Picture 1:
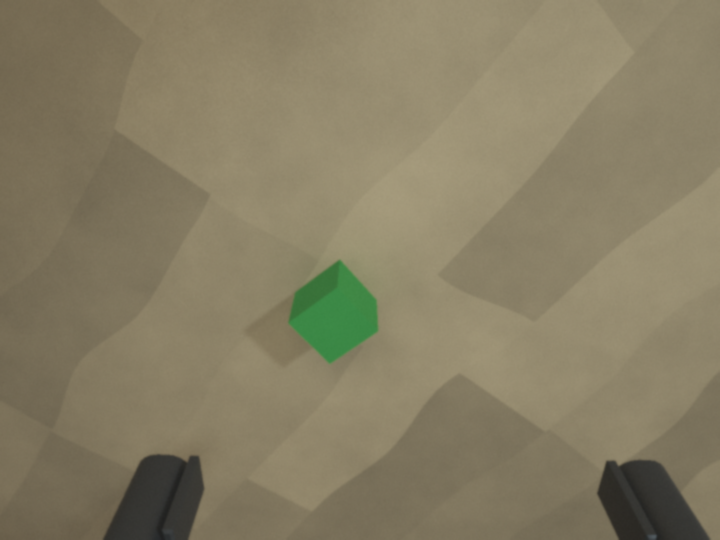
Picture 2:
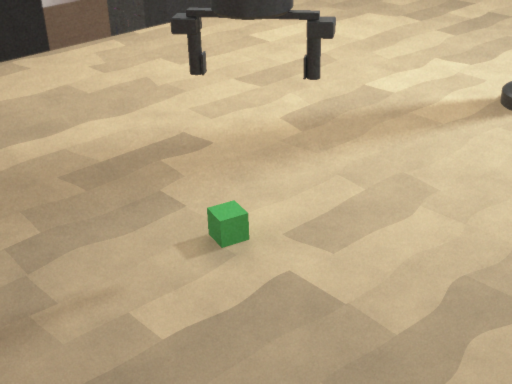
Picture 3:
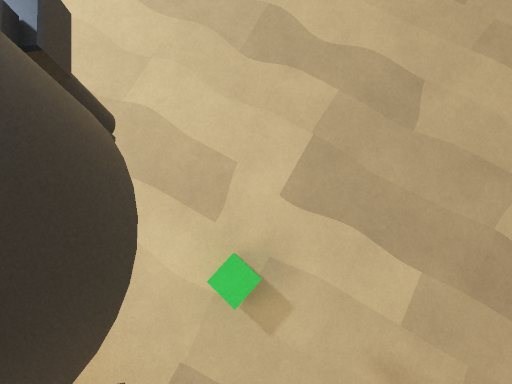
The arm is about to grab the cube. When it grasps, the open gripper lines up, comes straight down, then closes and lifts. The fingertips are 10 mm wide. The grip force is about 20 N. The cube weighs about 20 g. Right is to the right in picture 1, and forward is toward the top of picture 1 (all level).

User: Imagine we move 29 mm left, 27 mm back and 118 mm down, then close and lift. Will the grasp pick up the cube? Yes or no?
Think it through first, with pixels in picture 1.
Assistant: Open fingertips: (214, 306) and (414, 309)
Their height above the table: 26 mm
Way in: clear.
The fingers overlap it by 2 mm from their tips.
They meet a corner or a slope.
That's too steep for friction to hold.
Answer: No

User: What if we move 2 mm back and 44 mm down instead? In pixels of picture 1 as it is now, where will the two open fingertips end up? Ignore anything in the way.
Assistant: (241, 360) and (538, 363)

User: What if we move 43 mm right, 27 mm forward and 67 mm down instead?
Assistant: (389, 237) and (673, 241)

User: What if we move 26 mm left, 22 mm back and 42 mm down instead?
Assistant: (162, 416) and (447, 420)
